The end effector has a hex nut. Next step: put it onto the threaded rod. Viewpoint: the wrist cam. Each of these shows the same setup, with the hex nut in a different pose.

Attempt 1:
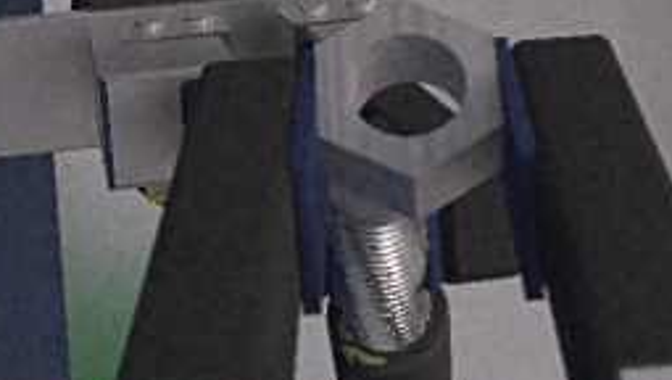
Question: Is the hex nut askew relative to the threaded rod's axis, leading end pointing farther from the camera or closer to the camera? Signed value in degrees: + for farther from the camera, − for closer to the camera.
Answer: 0.0
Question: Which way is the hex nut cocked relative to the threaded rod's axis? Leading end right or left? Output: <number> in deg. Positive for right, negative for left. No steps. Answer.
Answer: -0.2
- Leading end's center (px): (410, 131)
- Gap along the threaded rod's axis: 11 mm

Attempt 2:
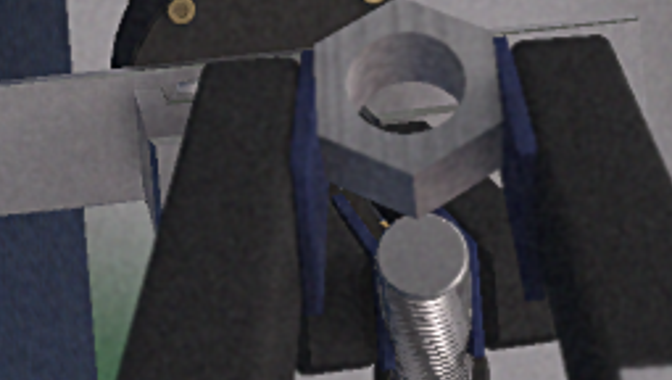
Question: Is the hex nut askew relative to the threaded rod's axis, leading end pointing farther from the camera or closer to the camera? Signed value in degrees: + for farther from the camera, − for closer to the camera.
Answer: -0.6
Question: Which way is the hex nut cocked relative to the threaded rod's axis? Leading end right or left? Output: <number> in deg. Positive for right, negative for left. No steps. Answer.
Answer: 0.3
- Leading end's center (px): (410, 130)
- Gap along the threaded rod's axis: 26 mm

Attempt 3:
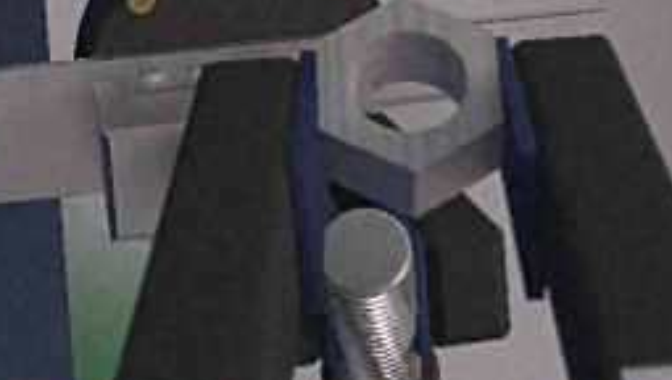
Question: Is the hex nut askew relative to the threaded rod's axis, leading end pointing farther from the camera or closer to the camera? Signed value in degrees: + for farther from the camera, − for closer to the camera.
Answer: -1.8
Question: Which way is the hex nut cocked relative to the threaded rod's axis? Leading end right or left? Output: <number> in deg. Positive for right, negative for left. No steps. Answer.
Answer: -2.3
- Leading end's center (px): (408, 130)
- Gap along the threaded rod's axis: 22 mm

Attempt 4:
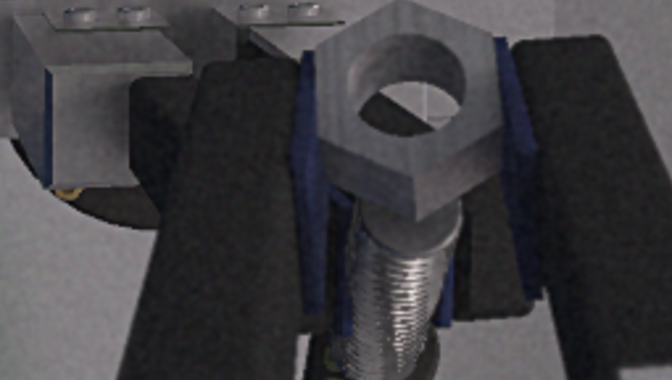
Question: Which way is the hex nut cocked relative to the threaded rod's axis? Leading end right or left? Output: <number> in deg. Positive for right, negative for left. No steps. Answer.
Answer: 8.5
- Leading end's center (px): (410, 131)
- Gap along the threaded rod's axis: 2 mm

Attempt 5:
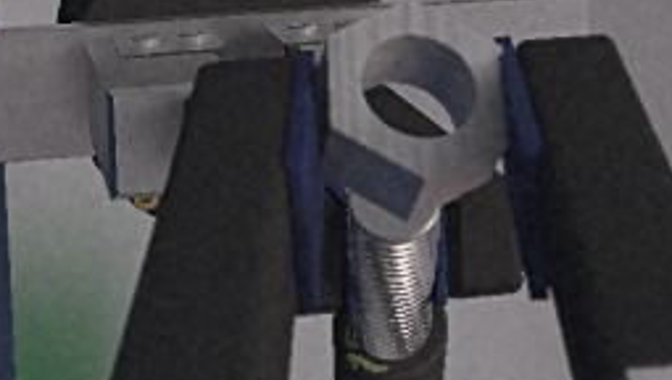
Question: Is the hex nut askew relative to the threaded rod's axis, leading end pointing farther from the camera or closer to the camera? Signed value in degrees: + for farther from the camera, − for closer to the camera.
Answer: -0.9
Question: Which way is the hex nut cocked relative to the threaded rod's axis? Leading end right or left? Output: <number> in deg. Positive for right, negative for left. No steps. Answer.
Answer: -10.5
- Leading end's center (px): (399, 132)
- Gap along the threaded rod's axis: 24 mm
